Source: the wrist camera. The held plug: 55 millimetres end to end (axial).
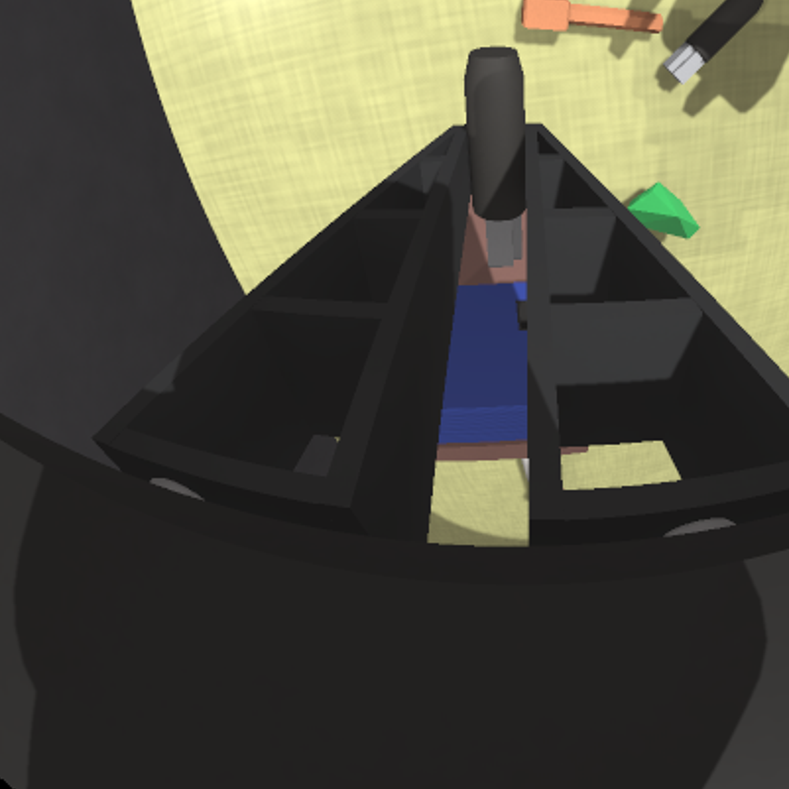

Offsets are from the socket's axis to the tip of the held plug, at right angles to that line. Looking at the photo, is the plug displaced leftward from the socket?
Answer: Yes
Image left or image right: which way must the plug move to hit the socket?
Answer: Image right
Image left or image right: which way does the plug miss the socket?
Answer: Image left
